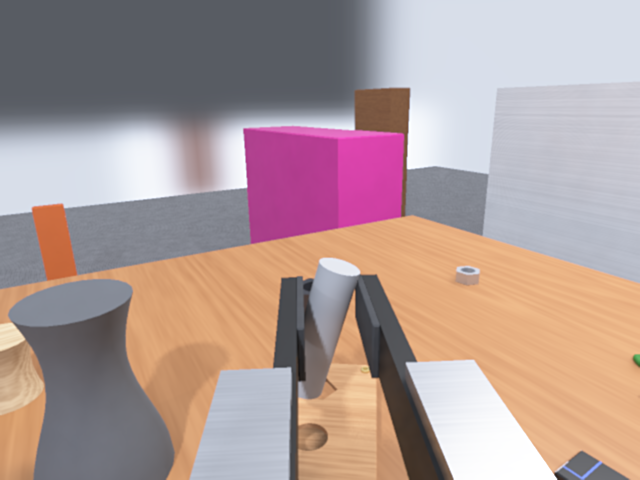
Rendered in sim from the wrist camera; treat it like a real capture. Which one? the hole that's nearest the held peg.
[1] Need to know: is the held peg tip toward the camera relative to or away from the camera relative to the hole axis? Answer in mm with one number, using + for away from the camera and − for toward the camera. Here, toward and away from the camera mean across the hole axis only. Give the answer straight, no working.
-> +3
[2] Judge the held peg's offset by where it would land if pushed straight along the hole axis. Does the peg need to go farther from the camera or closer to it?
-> Closer to the camera, by 3 mm.
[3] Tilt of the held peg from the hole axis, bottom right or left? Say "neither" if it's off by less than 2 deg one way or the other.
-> left
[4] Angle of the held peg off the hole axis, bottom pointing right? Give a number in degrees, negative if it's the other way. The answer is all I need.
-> -16
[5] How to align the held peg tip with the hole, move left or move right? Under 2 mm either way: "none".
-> none
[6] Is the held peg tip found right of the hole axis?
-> no
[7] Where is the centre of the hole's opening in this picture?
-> [309, 436]
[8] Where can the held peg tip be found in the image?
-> [303, 386]
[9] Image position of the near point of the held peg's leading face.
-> [303, 398]
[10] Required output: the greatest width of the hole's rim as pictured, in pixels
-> 38 px
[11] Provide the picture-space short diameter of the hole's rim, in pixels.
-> 28 px
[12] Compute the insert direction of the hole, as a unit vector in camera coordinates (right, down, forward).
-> [0.02, 0.95, 0.30]
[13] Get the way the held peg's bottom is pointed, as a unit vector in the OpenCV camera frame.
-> [-0.26, 0.92, 0.28]
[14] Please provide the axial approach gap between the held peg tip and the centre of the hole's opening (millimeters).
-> 22 mm
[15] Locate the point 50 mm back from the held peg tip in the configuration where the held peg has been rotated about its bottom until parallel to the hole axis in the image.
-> [299, 268]
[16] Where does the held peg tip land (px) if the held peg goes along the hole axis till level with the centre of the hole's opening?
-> [305, 432]
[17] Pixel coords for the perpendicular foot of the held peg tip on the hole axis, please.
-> [307, 390]
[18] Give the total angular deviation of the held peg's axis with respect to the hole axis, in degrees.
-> 16 deg
